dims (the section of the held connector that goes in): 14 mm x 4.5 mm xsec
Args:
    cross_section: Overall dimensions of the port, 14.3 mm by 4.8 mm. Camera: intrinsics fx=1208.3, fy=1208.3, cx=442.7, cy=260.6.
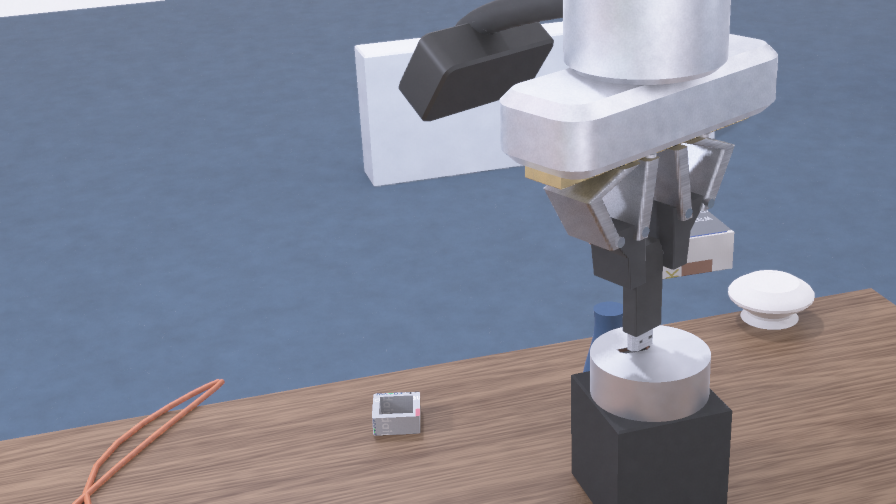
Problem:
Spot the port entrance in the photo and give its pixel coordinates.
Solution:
(634, 349)
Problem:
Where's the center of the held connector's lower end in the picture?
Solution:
(641, 346)
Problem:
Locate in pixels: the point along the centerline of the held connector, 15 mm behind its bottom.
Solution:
(642, 316)
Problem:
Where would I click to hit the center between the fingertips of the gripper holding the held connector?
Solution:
(640, 269)
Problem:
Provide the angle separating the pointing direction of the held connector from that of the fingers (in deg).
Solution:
0.0°
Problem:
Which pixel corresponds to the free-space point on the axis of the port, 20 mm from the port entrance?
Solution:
(634, 309)
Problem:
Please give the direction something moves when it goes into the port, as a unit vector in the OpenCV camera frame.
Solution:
[0.05, 0.91, 0.41]
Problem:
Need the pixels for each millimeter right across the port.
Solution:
2.2
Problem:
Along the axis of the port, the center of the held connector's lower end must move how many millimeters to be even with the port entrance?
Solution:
1 mm
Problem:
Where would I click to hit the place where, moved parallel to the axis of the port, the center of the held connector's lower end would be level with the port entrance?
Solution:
(641, 348)
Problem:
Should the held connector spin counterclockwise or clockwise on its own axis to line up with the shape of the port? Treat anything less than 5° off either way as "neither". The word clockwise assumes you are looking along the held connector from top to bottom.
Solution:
Clockwise
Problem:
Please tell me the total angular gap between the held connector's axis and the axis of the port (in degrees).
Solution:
0.0°
